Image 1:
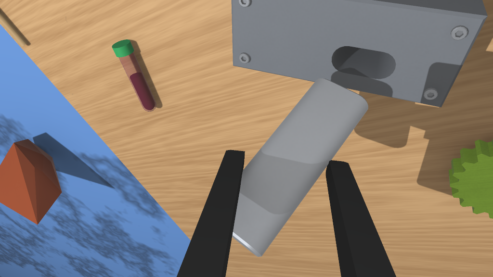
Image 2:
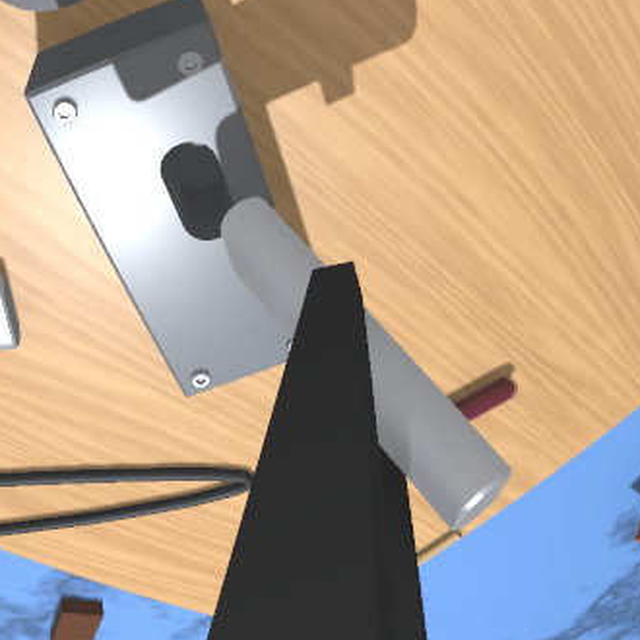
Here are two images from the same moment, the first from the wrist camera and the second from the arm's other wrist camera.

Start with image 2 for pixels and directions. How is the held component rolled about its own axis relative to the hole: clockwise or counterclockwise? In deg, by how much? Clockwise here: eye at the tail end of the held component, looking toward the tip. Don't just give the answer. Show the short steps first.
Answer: Across its tip, its midline runs from (228, 247) to (265, 223)
Matched to the hole, that would run from (228, 247) to (265, 223)
So it's rolled about 0°
Answer: 0 degrees

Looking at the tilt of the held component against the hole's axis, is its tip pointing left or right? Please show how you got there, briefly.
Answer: Tip at (247, 235)
50 mm back along its center line: (441, 456)
If it were straight, that would be at (316, 461)
The difference has a component of 135.7 px right
At about 7.55 px/mm, that's 135.7 / 7.55 = 18.0 mm
Its tail end leans asin(18.0 / 50) = 21° that way, so its tip points left
Answer: left

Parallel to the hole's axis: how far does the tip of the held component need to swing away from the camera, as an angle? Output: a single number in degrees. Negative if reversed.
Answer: +19

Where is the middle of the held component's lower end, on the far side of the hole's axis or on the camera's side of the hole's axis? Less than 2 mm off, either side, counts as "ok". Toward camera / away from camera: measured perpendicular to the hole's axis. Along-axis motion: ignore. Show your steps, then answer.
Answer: Image 2: tip at (247, 235), hole at (199, 193)
Image 1: tip at (342, 93), hole at (362, 62)
Let g be the gap along the axis, d the offset away from image 2's camera, and s the offset to the right in image 2
s ≈ 6.2 mm
In image 2 it looks 8.9 mm out along the axis: 0.49 g + 0.87 d - 0.04 s = 8.9
In image 1 it looks 10.9 mm out along the axis: 0.49 g - 0.13 d + 0.86 s = 10.9
Solving: g = 12.3 mm, d = 3.6 mm
Answer: far side
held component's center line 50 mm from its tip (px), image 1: (252, 210)
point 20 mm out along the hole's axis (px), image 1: (355, 95)
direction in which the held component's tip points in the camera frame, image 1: [0.61, -0.73, 0.29]
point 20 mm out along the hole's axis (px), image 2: (213, 253)
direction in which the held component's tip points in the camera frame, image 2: [-0.58, -0.68, 0.45]
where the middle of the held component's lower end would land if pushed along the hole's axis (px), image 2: (236, 200)
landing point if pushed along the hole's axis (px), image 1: (347, 74)
